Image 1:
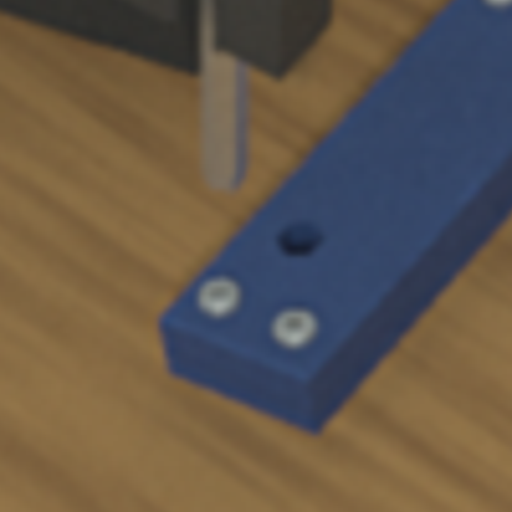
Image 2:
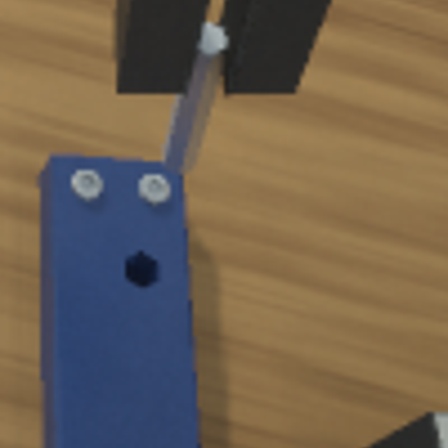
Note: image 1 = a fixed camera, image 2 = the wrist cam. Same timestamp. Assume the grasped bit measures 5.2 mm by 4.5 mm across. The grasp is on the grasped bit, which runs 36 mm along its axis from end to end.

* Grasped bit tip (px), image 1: (224, 177)
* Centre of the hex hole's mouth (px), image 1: (300, 239)
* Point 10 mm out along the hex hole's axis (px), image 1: (290, 179)
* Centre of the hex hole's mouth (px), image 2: (141, 270)
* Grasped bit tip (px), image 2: (178, 161)
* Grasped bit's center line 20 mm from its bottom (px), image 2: (194, 97)
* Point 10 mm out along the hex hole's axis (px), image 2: (159, 247)
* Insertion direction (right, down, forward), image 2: [-0.17, 0.46, 0.87]
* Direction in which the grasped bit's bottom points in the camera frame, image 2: [0.00, 0.49, 0.87]
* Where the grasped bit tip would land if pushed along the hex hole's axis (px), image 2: (144, 208)
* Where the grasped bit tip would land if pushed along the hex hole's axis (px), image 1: (244, 290)
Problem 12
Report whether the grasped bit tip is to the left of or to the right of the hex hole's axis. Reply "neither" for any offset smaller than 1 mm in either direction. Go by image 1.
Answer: Left
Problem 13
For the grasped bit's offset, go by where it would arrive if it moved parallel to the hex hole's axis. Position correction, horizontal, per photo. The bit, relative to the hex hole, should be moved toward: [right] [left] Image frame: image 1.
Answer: Right
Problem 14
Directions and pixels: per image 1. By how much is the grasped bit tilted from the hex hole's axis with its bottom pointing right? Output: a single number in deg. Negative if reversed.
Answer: -7
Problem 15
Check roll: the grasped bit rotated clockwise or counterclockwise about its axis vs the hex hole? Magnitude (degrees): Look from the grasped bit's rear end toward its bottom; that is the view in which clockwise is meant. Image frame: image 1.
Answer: Unclear from this view: somewhere between 22° clockwise and 9° counterclockwise. I'd look again from closer, or from another side.
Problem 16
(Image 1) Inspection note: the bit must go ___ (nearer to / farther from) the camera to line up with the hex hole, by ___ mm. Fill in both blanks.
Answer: Farther from, 7 mm
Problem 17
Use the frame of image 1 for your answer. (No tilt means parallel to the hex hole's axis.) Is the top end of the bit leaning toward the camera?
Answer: Yes
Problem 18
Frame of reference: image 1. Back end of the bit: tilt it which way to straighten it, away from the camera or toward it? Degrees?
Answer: Away from the camera, 8°
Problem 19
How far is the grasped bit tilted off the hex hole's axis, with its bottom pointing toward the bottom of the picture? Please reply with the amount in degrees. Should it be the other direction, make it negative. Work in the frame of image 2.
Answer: 1
